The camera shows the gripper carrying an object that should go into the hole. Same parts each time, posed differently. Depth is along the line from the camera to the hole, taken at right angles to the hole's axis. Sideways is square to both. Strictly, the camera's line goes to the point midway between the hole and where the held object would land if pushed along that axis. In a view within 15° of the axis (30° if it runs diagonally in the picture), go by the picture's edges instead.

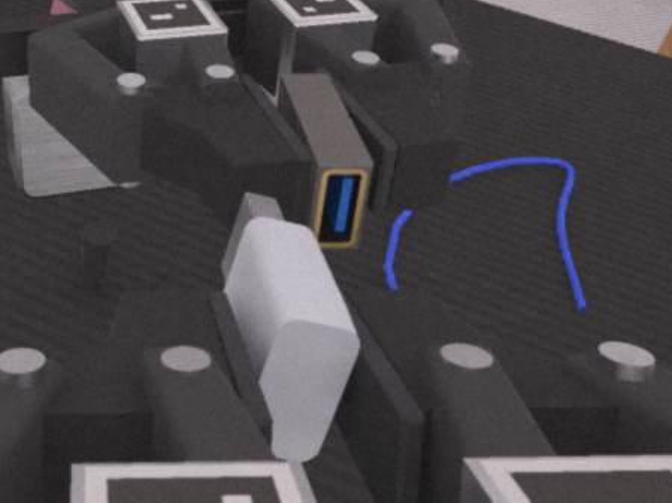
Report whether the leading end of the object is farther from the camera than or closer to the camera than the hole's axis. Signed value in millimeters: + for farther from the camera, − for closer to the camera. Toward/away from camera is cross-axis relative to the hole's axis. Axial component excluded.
-6
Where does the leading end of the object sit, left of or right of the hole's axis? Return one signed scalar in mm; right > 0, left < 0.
-13
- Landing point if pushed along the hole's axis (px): [240, 204]

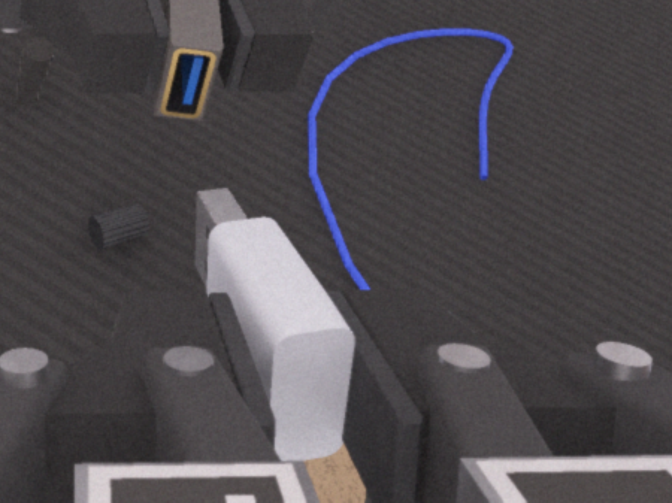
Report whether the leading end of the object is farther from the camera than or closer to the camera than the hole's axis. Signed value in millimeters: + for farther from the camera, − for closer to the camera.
4
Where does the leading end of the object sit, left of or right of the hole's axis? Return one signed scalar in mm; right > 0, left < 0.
2
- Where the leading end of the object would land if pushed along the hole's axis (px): [202, 104]

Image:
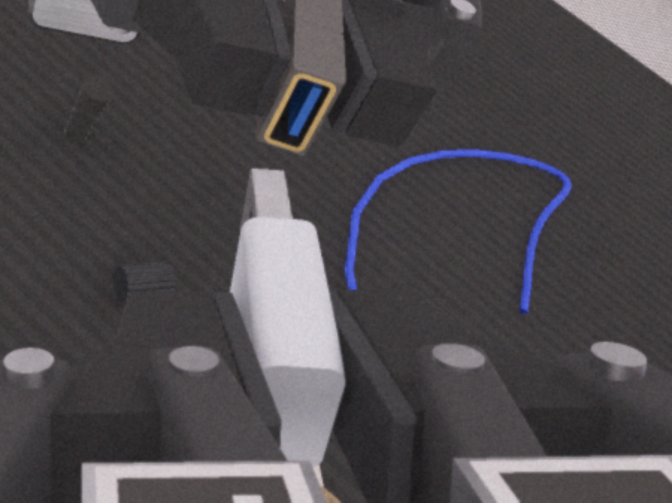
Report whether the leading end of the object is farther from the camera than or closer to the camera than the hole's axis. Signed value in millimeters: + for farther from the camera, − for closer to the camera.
2
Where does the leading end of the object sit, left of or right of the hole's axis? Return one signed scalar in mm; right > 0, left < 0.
-5
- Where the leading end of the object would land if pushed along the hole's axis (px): [266, 121]

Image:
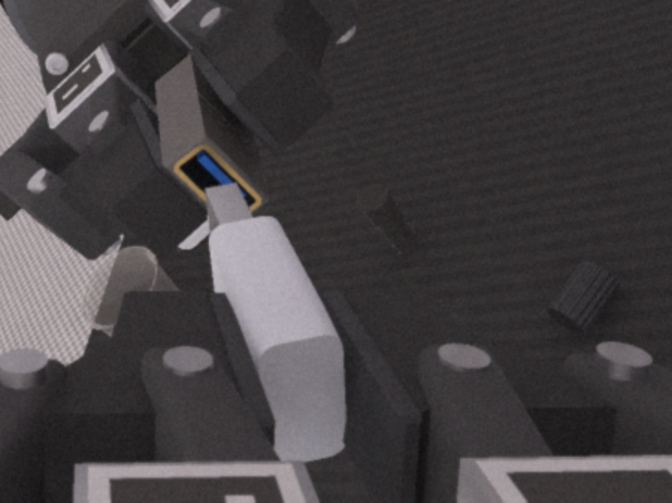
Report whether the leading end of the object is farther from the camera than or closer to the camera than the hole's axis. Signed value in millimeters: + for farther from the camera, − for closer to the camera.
0
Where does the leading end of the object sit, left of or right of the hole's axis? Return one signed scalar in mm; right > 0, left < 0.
0
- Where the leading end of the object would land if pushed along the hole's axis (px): [217, 184]

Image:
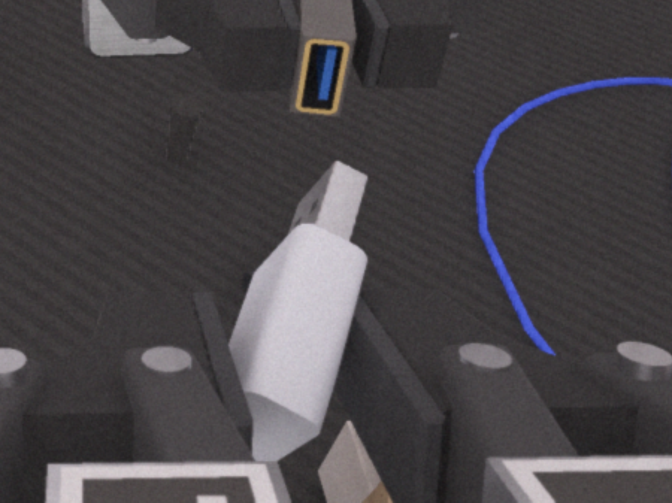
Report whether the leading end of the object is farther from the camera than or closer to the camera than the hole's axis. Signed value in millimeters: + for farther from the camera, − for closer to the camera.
-1
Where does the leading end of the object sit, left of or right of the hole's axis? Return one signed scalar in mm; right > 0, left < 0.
0
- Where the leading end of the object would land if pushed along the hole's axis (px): [323, 69]

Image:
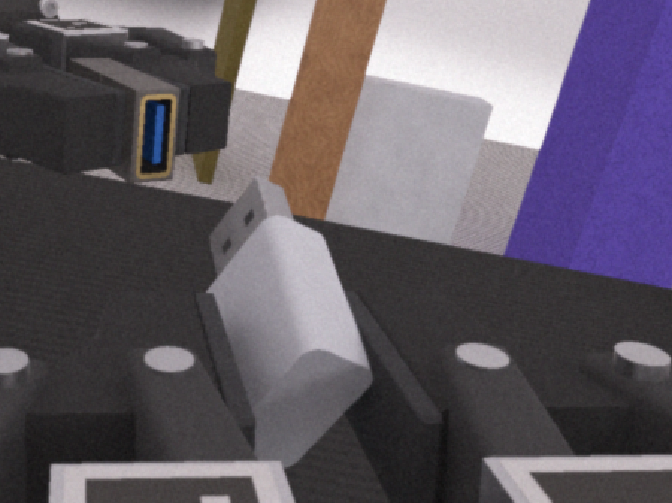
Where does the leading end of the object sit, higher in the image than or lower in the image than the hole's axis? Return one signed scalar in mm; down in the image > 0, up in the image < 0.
3
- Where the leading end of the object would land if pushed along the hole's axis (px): [153, 158]

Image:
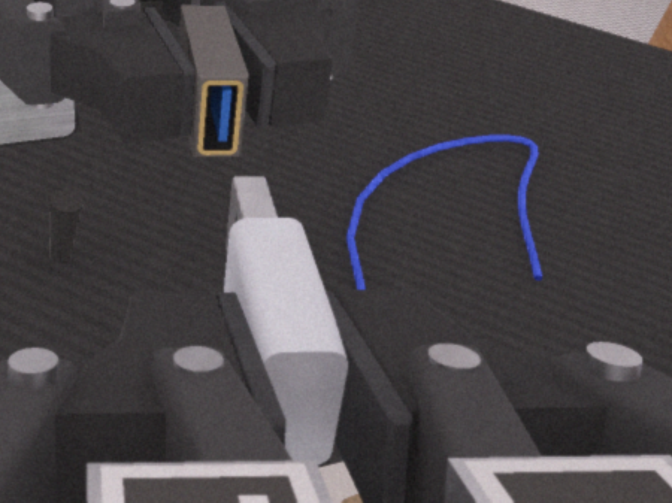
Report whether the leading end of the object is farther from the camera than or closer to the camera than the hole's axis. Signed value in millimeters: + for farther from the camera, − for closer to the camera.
0
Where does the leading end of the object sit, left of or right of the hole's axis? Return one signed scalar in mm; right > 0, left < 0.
0
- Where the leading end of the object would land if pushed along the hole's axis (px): [220, 118]

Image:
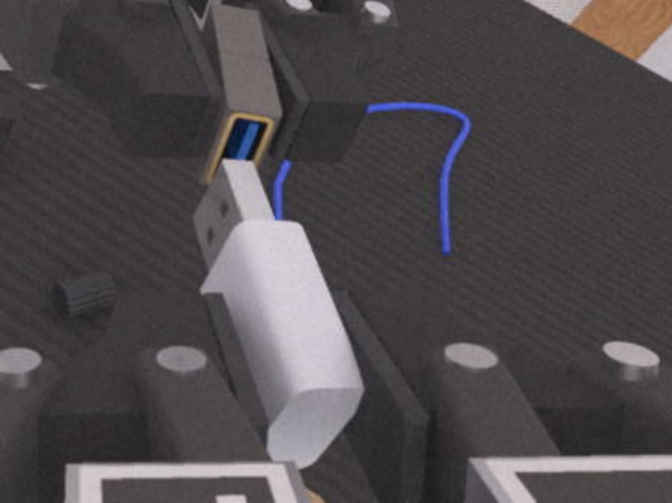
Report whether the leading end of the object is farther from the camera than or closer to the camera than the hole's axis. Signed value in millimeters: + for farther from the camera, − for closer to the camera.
-4
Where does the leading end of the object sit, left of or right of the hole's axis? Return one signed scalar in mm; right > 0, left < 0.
-3
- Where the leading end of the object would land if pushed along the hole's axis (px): [214, 134]
